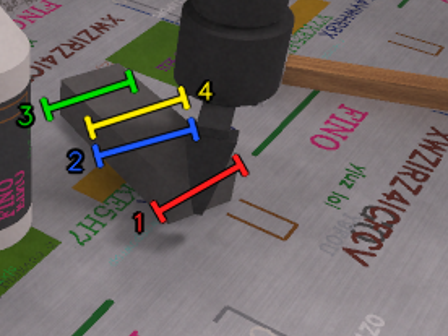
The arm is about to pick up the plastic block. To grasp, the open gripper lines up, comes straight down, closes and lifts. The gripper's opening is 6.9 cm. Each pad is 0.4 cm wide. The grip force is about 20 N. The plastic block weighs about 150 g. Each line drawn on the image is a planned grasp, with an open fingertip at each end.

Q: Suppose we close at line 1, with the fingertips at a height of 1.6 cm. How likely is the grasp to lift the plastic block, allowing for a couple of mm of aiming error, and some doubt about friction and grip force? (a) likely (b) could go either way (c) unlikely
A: a
